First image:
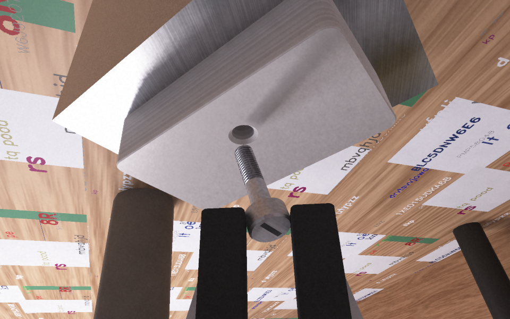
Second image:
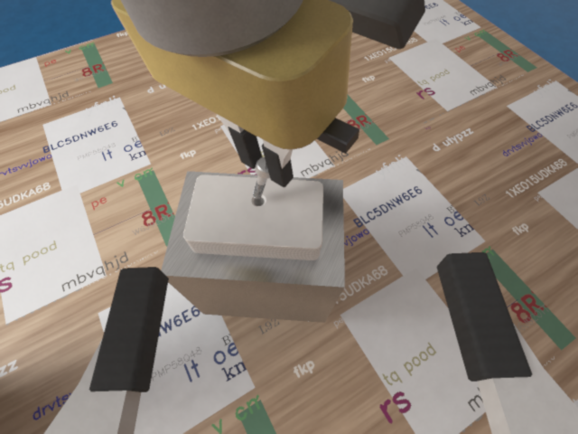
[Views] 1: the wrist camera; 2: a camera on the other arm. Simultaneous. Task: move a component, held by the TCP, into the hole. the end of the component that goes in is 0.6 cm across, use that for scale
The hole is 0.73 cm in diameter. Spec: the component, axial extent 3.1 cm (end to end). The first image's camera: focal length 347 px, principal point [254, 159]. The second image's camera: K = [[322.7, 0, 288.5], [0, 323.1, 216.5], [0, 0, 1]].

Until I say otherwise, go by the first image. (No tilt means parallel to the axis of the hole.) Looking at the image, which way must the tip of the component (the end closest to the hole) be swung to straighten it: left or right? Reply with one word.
right
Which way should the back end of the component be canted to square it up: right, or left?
It should be canted left.
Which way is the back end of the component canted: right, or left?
It's canted right.
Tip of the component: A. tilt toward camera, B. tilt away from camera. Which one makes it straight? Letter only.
A
